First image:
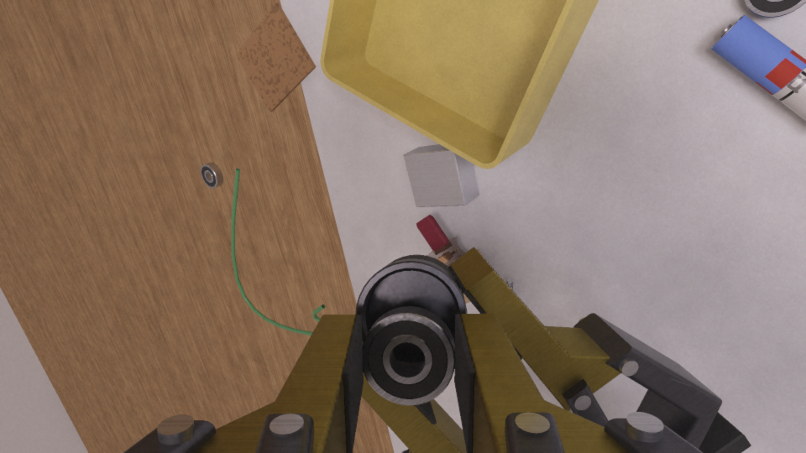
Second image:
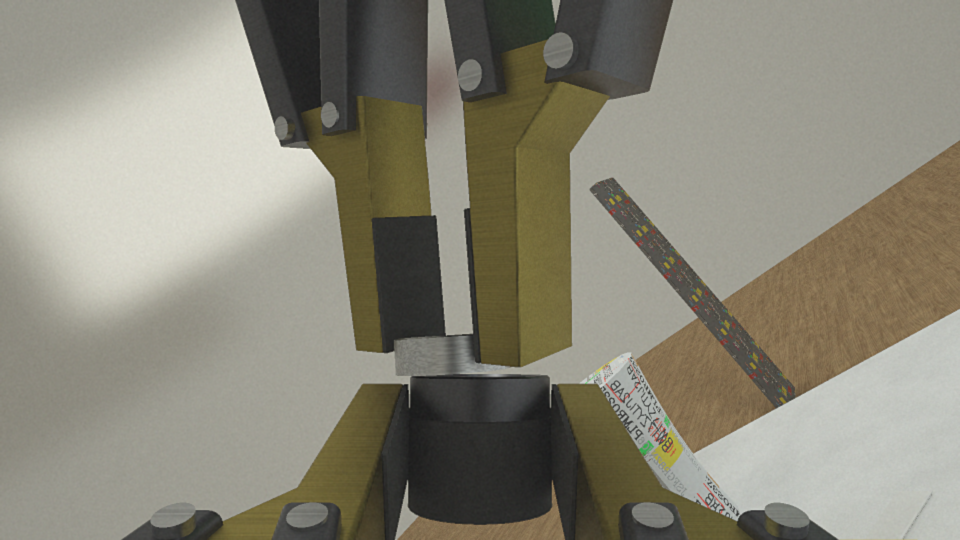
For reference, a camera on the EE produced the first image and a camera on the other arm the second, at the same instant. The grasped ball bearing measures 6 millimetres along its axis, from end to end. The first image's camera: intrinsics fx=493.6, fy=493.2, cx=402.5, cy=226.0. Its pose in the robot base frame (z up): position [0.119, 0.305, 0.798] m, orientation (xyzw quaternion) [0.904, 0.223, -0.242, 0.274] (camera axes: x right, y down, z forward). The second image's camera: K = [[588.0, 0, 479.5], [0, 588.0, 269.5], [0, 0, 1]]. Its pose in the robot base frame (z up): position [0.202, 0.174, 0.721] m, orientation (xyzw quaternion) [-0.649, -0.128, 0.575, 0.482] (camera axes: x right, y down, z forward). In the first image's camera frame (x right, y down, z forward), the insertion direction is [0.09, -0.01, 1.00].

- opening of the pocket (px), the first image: [410, 317]
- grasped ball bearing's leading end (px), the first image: [410, 350]
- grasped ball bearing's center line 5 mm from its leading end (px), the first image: [408, 357]
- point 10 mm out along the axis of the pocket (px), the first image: [407, 326]
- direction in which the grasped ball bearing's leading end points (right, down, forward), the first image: [0.12, -0.08, 0.99]
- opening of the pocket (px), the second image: [480, 375]
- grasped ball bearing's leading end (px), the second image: [454, 370]
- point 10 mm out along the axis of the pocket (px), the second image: [480, 323]
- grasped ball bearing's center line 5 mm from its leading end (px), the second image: [452, 343]
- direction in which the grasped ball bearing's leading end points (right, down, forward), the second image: [0.07, 0.99, -0.11]
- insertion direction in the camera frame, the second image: [0.00, 0.99, -0.16]
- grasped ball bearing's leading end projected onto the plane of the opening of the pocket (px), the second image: [453, 375]
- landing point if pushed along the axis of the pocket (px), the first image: [410, 349]

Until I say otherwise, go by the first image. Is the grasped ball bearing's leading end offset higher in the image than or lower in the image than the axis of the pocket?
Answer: lower

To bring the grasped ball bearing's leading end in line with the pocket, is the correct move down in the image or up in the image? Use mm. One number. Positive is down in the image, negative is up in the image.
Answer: -7.7

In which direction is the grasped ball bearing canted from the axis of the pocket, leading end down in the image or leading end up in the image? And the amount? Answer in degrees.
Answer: 4.2° up

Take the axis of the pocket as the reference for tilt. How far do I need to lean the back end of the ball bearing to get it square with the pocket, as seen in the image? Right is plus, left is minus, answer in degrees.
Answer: 1.5°

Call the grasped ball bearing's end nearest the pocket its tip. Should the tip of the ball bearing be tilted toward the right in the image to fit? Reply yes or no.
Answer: no

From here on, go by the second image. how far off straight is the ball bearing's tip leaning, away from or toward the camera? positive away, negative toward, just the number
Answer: +2.3°

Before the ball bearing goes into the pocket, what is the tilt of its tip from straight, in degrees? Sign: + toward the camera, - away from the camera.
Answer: -2.3°

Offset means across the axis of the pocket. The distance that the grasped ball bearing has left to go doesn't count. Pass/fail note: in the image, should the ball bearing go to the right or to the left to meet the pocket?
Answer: To the right

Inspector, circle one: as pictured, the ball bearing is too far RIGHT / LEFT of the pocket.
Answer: Left
